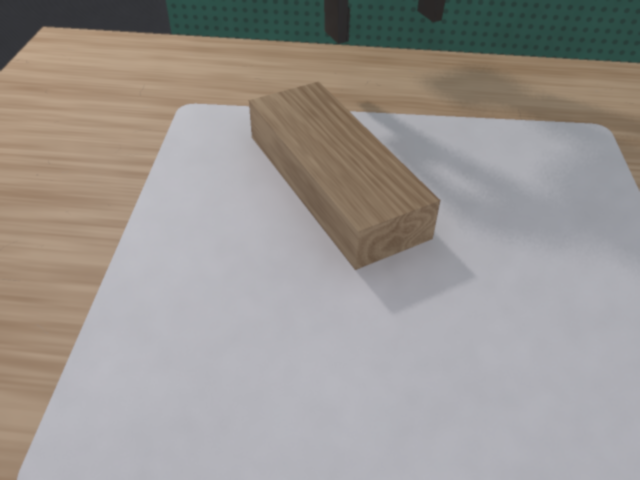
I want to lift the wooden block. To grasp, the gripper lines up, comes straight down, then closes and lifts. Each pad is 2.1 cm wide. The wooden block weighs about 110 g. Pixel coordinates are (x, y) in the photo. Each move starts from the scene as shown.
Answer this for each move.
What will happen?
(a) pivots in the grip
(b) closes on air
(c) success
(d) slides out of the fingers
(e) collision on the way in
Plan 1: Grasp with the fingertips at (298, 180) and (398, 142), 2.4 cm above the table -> c
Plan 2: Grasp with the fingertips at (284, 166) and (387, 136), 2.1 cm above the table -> c
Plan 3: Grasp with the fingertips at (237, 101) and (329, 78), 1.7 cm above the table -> b
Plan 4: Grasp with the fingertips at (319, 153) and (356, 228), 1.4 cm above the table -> e
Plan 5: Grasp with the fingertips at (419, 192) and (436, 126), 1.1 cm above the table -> e
